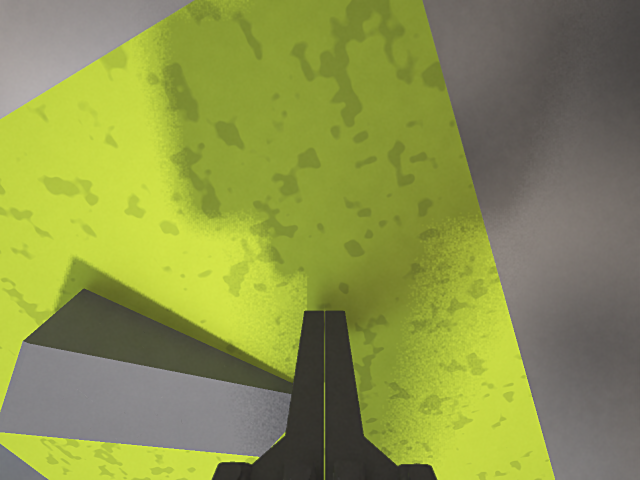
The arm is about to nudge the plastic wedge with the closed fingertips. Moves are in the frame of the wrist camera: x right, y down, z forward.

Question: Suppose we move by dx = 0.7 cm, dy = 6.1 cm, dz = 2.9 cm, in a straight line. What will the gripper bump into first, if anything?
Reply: Nothing

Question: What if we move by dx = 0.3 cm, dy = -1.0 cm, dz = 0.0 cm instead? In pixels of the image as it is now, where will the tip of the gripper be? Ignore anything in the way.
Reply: (332, 308)

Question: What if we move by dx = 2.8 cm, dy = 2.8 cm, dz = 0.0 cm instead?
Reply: (395, 404)

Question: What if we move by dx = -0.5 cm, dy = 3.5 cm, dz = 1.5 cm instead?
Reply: (312, 404)

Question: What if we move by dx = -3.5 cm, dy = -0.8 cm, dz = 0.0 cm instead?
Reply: (235, 313)
